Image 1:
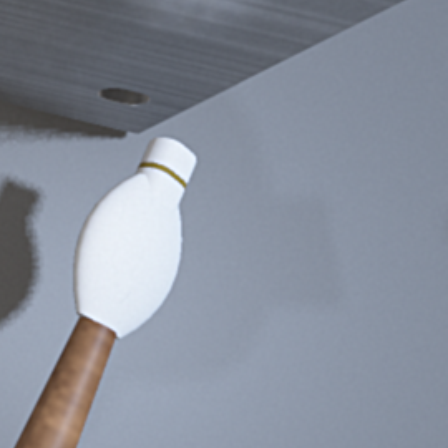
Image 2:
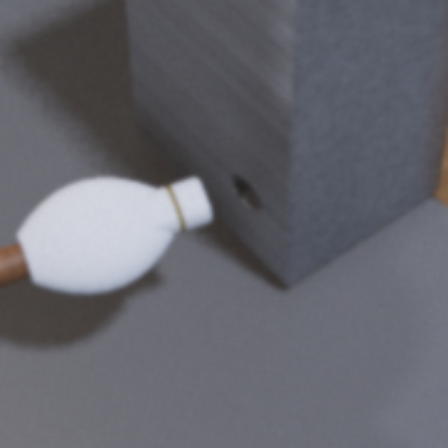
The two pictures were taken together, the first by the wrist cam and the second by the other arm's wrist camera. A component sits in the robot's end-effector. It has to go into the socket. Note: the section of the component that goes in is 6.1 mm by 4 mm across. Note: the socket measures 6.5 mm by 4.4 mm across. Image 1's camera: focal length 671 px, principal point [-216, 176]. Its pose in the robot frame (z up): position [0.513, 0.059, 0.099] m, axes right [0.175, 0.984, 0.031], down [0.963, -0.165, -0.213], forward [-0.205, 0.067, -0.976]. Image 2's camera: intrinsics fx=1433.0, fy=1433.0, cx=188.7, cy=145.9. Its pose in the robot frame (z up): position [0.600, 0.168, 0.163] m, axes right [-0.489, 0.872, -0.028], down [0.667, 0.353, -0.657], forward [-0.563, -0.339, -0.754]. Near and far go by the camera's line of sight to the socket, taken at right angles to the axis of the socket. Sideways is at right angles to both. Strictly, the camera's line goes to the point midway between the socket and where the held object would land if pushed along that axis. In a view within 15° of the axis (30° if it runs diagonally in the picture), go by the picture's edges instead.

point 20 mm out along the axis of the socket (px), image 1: [103, 239]
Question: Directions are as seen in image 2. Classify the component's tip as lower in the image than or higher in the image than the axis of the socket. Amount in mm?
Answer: higher, 2.2 mm
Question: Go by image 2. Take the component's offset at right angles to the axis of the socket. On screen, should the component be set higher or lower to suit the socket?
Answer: lower
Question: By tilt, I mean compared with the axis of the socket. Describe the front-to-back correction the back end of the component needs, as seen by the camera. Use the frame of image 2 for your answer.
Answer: Leaning toward the camera
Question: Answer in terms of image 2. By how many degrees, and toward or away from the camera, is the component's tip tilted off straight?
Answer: 8 degrees, toward the camera.
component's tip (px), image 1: [173, 150]
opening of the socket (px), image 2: [246, 193]
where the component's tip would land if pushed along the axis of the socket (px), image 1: [181, 79]
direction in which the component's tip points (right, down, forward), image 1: [0.48, -0.85, 0.20]
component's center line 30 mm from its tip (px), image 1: [75, 379]
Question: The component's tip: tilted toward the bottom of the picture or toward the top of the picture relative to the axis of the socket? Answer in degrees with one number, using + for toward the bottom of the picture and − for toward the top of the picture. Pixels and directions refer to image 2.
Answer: +13
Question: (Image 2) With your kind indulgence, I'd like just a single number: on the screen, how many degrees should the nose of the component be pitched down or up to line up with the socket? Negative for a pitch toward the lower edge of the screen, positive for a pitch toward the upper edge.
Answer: +13°
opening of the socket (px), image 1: [123, 96]
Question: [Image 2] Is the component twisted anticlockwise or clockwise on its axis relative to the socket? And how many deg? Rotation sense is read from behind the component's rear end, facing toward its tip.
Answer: clockwise, 22 deg
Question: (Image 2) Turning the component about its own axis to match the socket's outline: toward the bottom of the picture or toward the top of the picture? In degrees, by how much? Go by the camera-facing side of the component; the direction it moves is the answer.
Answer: up, 22 deg
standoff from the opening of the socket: 9.2 mm
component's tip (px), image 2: [203, 200]
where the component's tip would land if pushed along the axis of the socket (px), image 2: [260, 165]
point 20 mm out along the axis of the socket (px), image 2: [124, 268]
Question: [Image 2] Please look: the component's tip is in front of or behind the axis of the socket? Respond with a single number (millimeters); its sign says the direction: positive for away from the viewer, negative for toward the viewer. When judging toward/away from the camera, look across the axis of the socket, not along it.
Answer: -8.5
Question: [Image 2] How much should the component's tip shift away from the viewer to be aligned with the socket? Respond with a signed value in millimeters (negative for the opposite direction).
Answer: +8.5
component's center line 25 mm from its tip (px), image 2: [13, 263]
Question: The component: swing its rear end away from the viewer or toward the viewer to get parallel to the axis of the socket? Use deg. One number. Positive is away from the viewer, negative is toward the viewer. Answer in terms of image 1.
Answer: +7
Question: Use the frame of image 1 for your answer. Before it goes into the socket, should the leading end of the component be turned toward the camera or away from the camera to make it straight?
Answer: toward
